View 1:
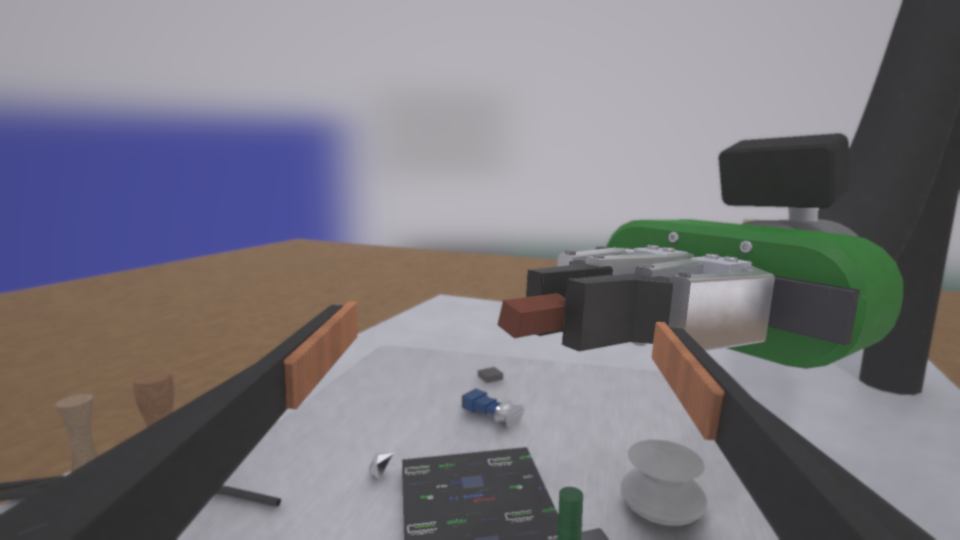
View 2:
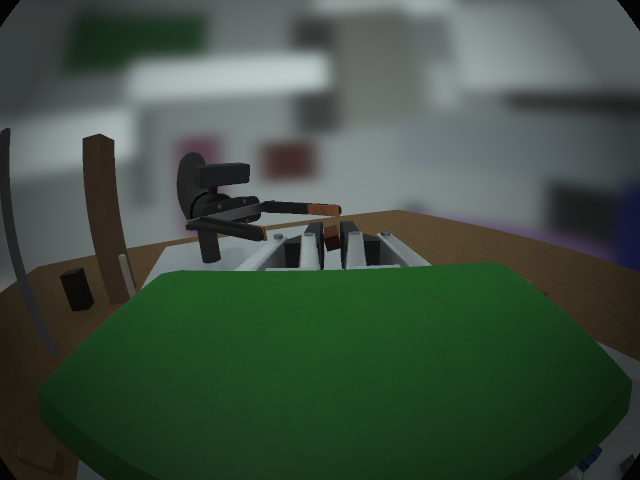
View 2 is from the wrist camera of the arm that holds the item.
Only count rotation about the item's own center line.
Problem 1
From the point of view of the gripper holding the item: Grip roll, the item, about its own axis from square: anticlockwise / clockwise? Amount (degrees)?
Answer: 14 degrees anticlockwise
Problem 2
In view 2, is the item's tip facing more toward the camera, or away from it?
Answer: Away
